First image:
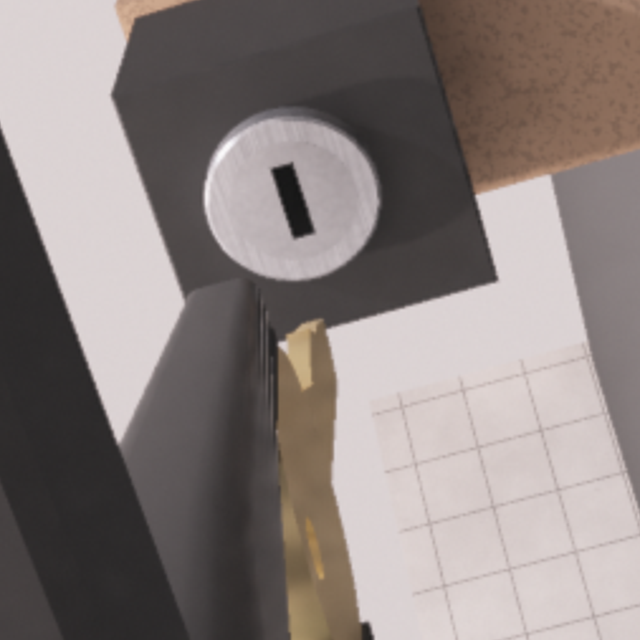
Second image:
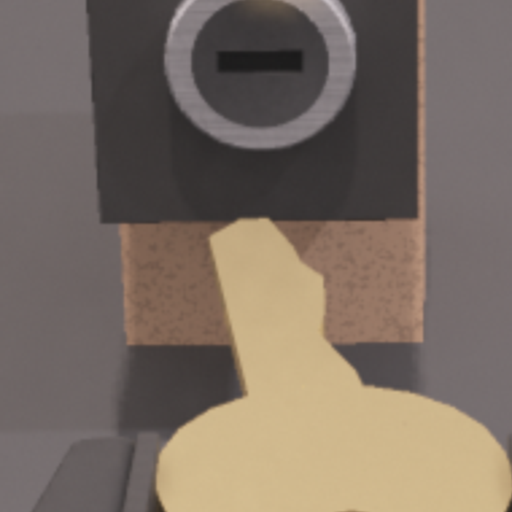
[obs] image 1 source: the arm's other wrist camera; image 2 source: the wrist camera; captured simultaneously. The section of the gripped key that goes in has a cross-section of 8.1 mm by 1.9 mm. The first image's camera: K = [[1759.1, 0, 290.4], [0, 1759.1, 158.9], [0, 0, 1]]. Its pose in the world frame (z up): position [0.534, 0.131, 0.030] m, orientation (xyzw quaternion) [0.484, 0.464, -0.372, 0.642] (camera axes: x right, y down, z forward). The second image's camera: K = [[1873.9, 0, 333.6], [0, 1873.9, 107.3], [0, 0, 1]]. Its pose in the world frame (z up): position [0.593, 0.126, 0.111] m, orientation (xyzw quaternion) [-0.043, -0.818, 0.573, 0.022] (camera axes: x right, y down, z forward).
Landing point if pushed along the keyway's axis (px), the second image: (268, 85)
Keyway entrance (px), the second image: (260, 63)
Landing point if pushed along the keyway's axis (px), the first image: (311, 188)
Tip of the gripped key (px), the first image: (316, 333)
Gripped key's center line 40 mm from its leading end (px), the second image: (330, 479)
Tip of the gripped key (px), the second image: (254, 229)

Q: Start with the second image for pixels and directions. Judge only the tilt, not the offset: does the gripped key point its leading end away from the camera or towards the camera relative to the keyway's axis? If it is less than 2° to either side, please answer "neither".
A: neither
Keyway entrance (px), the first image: (293, 201)
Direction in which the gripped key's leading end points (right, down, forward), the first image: [0.05, -0.19, 0.98]

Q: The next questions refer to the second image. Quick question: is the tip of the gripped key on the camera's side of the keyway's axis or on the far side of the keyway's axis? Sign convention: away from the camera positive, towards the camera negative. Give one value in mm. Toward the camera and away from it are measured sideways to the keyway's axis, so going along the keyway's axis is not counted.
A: 2.3

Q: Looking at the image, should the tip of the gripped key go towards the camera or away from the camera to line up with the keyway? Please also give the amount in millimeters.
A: Towards, 2.3 mm
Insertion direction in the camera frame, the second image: [0.00, -0.34, 0.94]
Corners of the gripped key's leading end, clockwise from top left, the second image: (239, 220), (268, 218), (268, 239), (239, 241)
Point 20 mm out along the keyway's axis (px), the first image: (293, 274)
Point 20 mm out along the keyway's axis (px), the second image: (251, 132)
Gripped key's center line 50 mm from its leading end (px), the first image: (291, 565)
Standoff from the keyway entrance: 36.6 mm

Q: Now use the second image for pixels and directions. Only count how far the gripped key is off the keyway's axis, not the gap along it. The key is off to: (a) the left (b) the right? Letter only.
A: b

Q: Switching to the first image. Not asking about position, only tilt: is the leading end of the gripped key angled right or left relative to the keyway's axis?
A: Right

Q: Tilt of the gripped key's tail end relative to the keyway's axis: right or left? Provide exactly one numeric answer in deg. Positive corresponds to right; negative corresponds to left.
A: -2.4

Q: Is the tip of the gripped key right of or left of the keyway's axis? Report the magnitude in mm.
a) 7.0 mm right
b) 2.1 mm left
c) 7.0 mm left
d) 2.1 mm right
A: d

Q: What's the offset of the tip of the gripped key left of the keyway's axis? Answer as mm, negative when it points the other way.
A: -2.1
